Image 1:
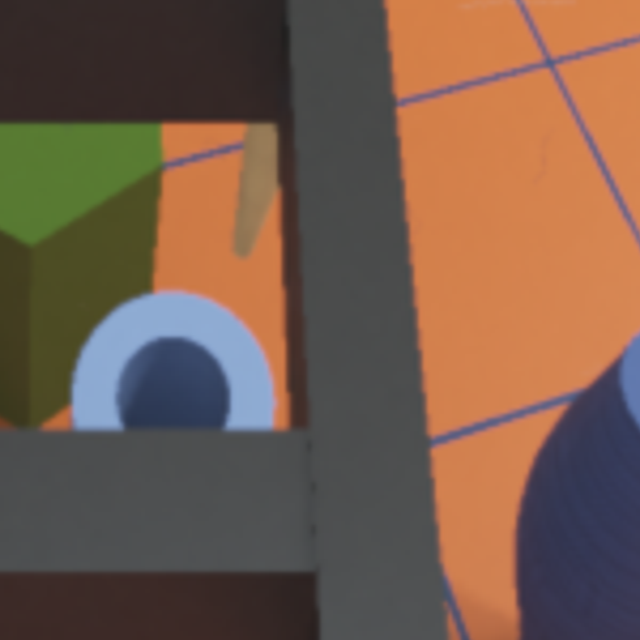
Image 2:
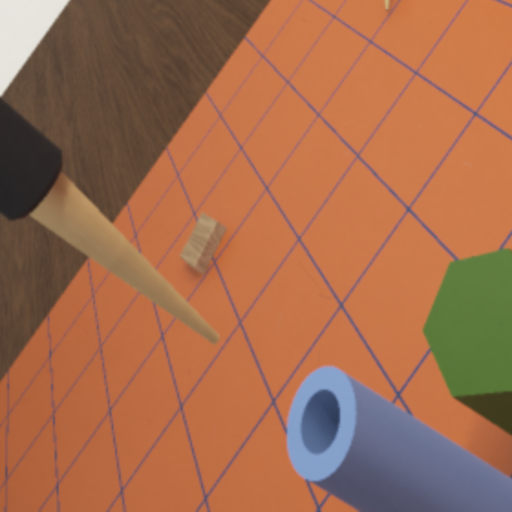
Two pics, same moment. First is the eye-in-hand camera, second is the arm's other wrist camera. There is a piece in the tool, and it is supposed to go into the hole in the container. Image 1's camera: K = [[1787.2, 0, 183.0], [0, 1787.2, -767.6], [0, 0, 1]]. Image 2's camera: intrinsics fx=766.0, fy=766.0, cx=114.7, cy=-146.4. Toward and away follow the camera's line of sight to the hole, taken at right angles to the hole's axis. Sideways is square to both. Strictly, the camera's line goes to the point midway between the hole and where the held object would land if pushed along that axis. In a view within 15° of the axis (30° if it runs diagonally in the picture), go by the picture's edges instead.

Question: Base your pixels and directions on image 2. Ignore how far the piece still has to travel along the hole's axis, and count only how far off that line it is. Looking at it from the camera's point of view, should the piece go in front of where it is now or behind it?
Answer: behind
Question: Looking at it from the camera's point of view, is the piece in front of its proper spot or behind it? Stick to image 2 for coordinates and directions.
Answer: front
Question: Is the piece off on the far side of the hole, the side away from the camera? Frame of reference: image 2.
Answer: No
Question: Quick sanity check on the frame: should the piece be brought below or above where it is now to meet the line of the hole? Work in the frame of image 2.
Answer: Below
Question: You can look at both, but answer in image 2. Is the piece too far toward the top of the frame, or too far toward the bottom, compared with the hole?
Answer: Too far toward the top
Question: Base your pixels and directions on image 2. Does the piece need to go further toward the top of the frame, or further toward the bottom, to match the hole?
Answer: Further toward the bottom
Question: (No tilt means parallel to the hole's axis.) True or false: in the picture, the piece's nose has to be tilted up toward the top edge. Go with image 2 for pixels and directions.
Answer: True
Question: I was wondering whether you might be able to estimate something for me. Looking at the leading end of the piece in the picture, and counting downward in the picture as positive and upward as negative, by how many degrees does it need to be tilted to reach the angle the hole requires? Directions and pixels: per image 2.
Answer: -8°
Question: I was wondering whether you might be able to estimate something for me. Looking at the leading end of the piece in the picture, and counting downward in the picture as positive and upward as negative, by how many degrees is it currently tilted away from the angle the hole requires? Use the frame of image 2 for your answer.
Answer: +8°
